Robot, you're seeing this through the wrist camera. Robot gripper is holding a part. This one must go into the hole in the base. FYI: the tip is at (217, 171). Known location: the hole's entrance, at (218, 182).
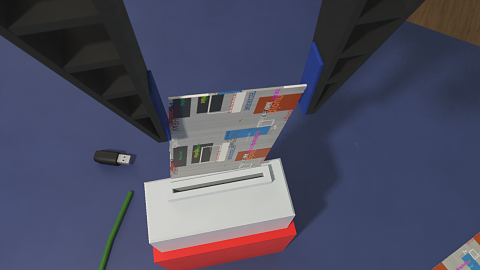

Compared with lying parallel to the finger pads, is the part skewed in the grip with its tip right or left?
left

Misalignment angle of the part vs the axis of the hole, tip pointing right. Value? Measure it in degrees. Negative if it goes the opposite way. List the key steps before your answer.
Tip at (217, 171)
50 mm back along its center line: (228, 133)
If it were straight, that would be at (211, 134)
The difference has a component of 16.4 px right
At about 2.16 px/mm, that's 16.4 / 2.16 = 7.6 mm
Its top leans asin(7.6 / 50) = 9° that way, so its tip points left
So: -9

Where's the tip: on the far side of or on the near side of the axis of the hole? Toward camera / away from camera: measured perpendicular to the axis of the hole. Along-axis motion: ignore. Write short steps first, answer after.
Tip at (217, 171), hole at (218, 182)
Gap along the axis ≈ 9.1 mm
Pushed straight in, it lands at (217, 176)
Its miss has a component of 5.7 px to the far side
Scale that way ≈ 1.56 px/mm
Offset = 5.7 / 1.56 = 3.7 mm
So: far side

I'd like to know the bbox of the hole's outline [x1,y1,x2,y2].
[172, 172, 264, 192]

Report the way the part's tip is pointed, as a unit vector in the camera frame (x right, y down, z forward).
[-0.15, 0.45, 0.88]

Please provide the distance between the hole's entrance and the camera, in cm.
21.8 cm
